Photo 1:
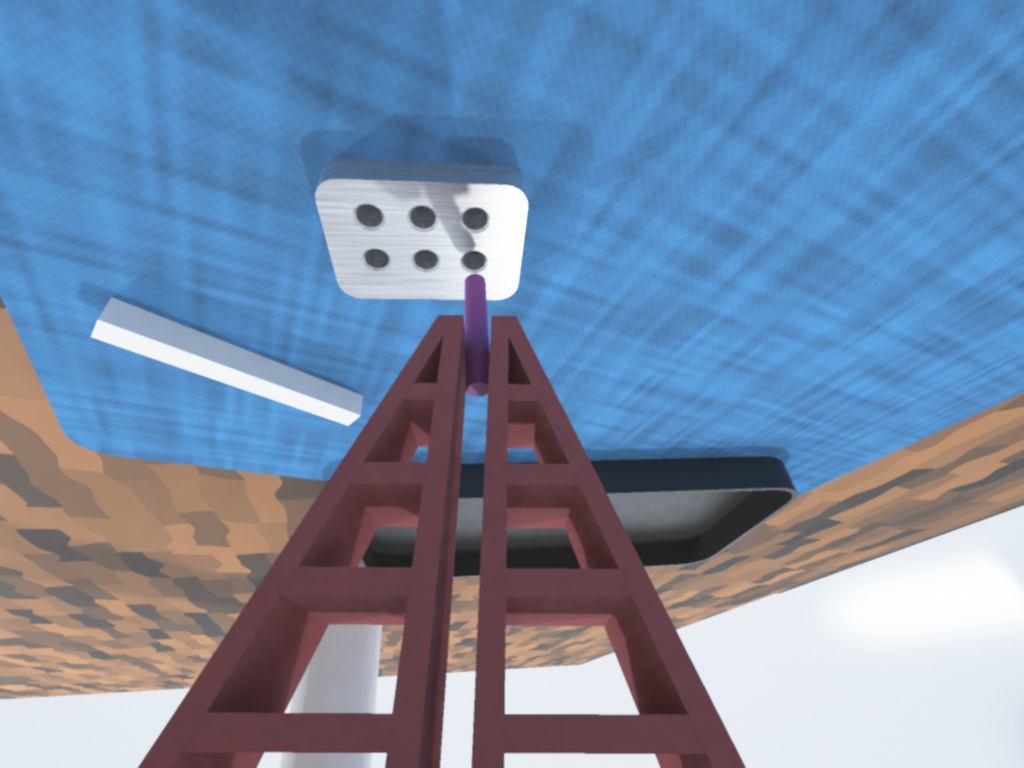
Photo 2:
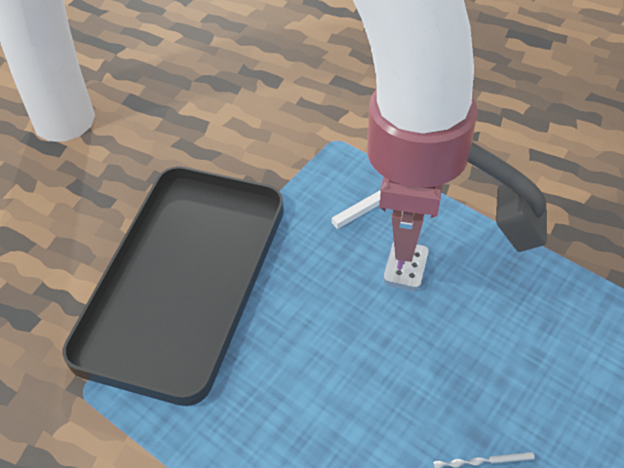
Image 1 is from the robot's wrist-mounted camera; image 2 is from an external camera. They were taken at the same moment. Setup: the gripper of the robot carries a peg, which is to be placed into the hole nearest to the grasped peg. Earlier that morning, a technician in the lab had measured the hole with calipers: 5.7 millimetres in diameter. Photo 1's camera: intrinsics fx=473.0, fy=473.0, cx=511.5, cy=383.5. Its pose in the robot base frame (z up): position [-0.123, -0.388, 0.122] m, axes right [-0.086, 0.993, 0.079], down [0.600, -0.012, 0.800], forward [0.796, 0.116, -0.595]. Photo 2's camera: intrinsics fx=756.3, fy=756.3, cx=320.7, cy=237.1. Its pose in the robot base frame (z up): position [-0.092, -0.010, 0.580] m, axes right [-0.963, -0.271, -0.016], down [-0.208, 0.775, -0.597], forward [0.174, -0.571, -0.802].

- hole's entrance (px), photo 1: (474, 262)
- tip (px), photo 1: (475, 281)
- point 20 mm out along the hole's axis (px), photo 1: (477, 321)
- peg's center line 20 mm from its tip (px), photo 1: (477, 342)
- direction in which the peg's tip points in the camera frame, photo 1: [-0.07, -0.78, 0.63]
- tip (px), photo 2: (399, 267)
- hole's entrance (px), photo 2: (399, 272)
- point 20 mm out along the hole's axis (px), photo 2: (400, 259)
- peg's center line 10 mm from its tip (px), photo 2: (400, 261)
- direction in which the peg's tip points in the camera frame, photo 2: [-0.03, 0.60, 0.80]
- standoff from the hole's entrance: 6.7 mm
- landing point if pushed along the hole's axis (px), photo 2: (399, 272)
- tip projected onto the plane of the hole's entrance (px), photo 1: (474, 262)
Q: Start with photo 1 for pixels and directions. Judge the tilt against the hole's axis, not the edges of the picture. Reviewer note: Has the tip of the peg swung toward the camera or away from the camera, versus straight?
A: The tip has swung 2° away from the camera.
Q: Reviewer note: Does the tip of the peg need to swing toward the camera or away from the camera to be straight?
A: The tip needs to swing 2° toward the camera.
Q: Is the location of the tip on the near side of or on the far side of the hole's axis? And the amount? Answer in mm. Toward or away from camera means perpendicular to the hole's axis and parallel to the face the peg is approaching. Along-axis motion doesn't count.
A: 0.2 mm to the far side
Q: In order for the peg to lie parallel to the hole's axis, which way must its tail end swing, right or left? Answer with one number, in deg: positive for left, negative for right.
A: -1
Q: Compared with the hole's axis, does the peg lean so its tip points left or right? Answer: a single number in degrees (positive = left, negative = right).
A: -1
